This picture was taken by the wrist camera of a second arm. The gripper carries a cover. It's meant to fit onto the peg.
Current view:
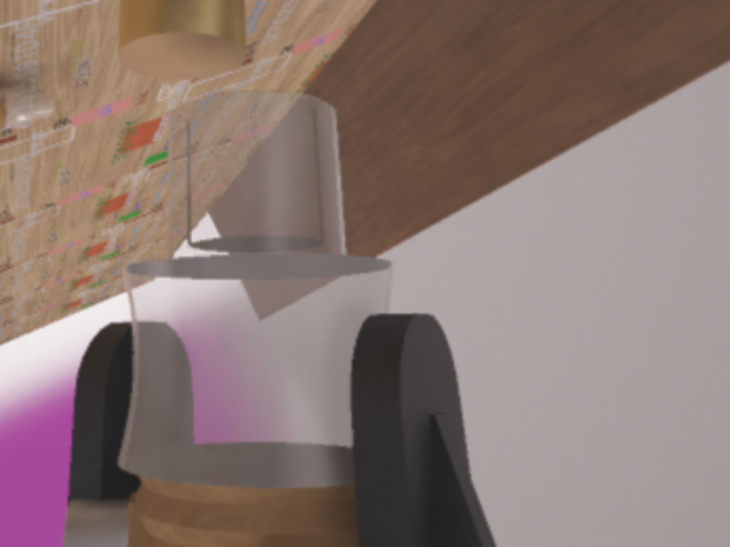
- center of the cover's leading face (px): (250, 116)
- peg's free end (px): (182, 58)
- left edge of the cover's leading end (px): (168, 118)
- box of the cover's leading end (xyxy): [168, 89, 335, 138]
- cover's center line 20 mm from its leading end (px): (257, 307)
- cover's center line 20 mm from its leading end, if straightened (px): (256, 307)
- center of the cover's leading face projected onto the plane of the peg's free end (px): (249, 72)
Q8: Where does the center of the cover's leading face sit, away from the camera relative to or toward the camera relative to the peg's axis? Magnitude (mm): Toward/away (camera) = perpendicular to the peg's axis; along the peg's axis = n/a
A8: away, 4.6 mm
